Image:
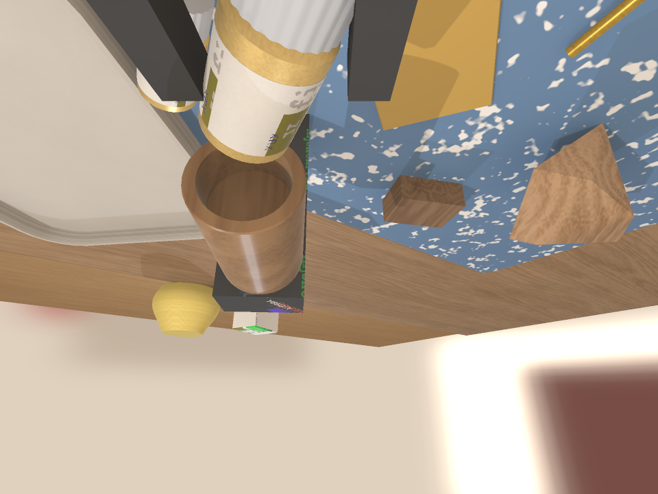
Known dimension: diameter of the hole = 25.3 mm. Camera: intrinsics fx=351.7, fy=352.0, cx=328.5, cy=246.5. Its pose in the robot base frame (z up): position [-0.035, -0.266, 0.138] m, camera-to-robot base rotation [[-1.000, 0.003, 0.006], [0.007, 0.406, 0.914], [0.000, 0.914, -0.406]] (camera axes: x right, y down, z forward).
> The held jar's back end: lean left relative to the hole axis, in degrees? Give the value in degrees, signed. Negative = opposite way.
-20

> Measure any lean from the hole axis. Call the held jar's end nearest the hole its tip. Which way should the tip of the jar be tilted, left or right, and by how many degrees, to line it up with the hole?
Right, 20 degrees

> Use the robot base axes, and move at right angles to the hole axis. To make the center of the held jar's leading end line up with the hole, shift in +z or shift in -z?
+z

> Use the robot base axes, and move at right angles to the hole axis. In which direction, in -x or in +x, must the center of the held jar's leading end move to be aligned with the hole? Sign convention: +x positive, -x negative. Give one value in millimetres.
0.1

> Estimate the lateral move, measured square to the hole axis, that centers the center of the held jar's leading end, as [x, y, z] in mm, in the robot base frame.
[0.1, 0.0, 9.6]

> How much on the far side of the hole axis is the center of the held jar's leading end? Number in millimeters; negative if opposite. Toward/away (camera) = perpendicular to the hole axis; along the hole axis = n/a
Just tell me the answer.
9.2

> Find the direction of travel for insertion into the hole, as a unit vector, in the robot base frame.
[0.09, 1.00, 0.00]

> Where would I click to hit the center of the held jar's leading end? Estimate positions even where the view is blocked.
(244, 129)

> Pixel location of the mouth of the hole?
(244, 178)

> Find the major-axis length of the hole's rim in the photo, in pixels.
98 px

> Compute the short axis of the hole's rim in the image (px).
80 px

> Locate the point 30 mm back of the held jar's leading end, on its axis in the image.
(281, 23)

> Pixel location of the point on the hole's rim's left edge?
(195, 186)

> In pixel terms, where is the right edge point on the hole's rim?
(291, 171)

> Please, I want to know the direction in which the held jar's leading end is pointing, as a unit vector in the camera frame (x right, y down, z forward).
[-0.42, 0.38, 0.82]

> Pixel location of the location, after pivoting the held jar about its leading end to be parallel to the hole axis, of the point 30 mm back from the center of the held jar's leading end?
(222, 9)

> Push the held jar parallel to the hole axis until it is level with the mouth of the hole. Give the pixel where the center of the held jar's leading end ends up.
(248, 149)

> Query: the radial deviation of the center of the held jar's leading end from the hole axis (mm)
9.6 mm
